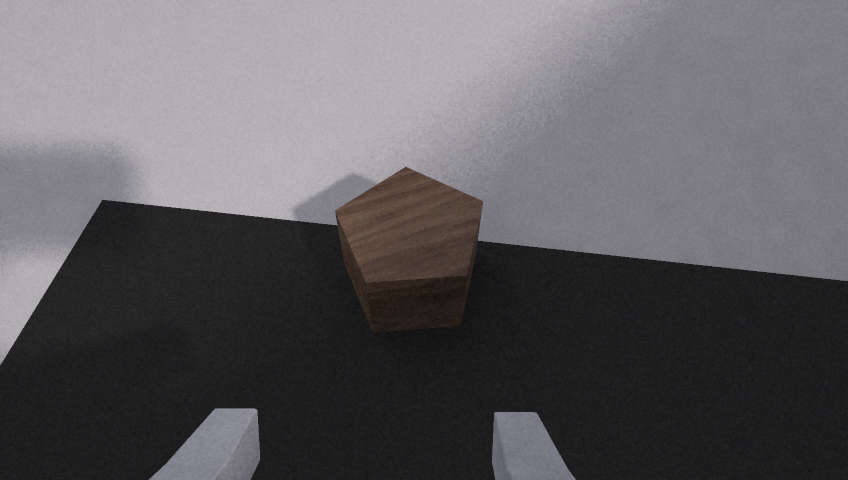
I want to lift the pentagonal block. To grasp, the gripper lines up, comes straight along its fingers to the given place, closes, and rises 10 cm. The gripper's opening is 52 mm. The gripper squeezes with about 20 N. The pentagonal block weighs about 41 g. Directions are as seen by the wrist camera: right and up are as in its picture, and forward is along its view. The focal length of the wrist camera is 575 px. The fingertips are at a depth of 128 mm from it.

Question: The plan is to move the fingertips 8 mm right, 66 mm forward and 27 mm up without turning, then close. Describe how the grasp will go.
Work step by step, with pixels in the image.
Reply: Open fingertips: [338, 289] and [492, 291]
Their height above the table: 31 mm
Way in: clear.
The fingers overlap it by 3 mm from their tips.
They meet a corner or a slope.
That's too steep for friction to hold.
Answer: It slips out as the fingers close.
